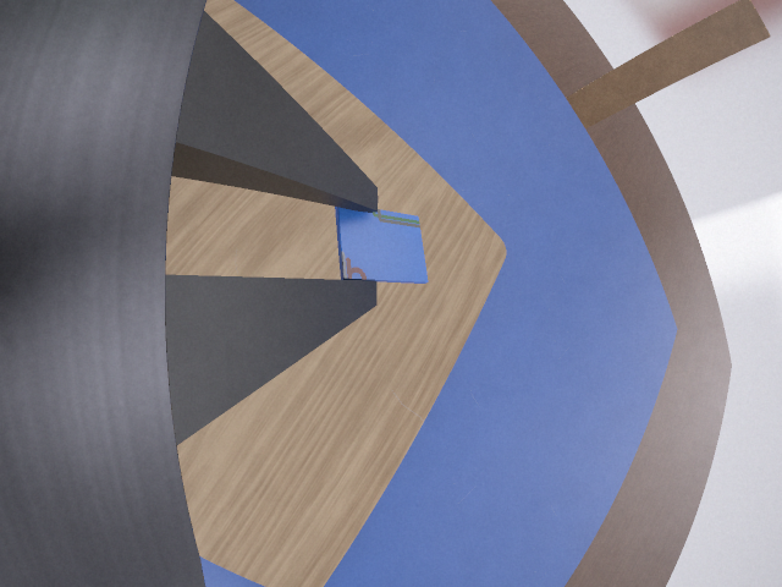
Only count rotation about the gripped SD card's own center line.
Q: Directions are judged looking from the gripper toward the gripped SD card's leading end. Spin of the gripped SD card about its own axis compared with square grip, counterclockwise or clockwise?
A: Counterclockwise
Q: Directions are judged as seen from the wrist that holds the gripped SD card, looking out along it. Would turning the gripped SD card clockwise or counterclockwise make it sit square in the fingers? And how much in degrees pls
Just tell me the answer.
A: Clockwise, 14 degrees
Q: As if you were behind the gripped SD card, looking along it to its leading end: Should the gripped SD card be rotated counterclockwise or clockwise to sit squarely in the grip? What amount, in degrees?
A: Clockwise, 14 degrees
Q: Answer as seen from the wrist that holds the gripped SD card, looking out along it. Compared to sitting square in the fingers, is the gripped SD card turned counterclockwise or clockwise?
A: Counterclockwise
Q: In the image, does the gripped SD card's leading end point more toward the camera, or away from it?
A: Away
